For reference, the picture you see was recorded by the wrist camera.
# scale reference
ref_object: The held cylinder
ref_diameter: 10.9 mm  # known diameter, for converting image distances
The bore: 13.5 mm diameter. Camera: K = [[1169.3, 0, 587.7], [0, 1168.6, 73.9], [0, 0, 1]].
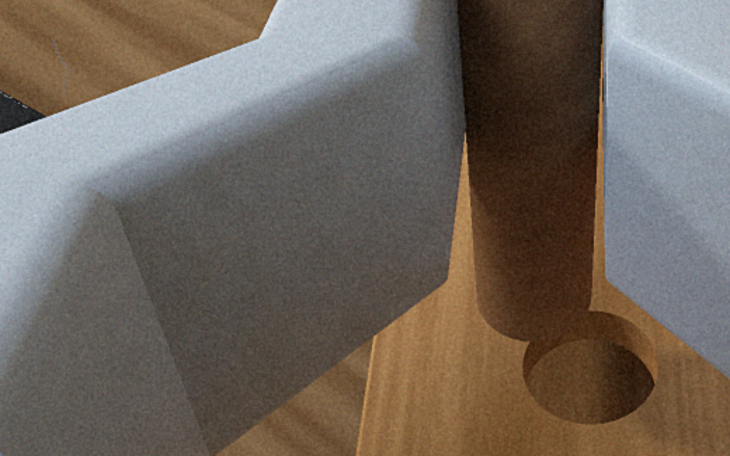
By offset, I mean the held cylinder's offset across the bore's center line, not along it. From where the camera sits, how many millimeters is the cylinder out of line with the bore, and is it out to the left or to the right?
5 mm, to the left
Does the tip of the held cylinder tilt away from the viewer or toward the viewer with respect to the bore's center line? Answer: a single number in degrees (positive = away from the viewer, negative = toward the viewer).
1
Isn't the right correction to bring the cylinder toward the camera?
Yes
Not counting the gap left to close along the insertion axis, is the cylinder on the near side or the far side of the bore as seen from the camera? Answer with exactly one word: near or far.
far
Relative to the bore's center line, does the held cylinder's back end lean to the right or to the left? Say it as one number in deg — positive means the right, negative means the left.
1
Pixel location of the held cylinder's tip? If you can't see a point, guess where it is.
(534, 293)
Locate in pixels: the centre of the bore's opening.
(590, 365)
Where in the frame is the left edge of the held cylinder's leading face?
(476, 294)
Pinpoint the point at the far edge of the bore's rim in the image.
(587, 310)
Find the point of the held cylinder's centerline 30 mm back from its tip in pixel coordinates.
(531, 54)
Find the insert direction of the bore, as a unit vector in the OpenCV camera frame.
[0.00, 0.76, 0.65]
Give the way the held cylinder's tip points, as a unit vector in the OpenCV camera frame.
[-0.02, 0.75, 0.67]
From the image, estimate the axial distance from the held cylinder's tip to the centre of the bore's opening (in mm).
10 mm
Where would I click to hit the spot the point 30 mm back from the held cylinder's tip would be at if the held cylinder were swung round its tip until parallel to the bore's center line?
(522, 49)
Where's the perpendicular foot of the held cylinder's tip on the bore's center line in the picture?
(590, 303)
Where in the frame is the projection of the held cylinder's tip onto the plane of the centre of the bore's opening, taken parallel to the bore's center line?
(537, 355)
